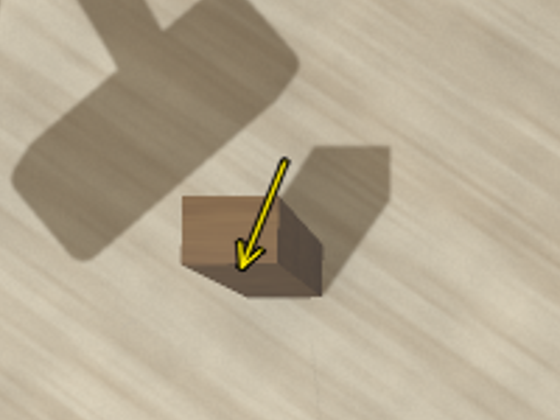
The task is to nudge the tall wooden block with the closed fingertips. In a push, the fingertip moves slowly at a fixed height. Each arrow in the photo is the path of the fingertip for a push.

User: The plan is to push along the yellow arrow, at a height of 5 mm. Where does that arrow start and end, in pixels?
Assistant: From (284, 161) to (242, 266)

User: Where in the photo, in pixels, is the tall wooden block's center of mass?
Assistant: (261, 253)

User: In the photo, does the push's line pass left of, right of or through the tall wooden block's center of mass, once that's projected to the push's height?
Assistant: Left of it

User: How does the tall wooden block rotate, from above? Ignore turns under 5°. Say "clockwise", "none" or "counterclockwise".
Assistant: counterclockwise
